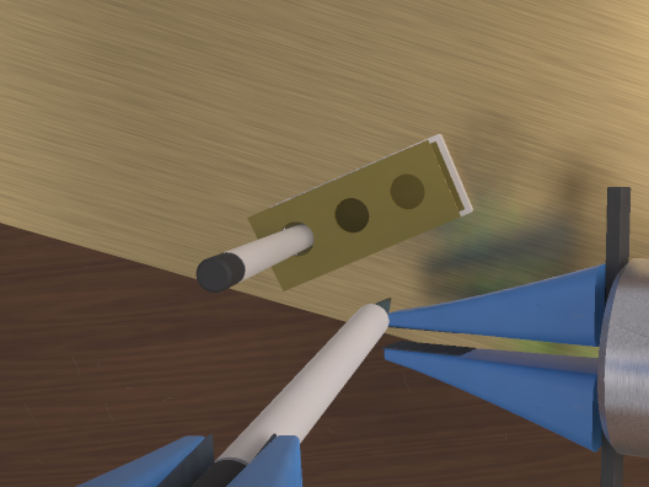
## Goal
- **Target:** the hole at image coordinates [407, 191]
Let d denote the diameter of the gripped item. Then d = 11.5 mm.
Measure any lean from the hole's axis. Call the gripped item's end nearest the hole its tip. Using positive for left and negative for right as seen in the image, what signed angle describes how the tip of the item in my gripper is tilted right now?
-5.9°
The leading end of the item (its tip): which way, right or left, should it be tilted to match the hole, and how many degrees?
Left, 5.9°
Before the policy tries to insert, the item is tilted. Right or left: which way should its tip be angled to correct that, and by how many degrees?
Left, 5.9 degrees
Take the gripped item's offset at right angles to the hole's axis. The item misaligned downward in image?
Yes
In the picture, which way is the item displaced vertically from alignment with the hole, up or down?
Down
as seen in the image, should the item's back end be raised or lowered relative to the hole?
it should be raised.
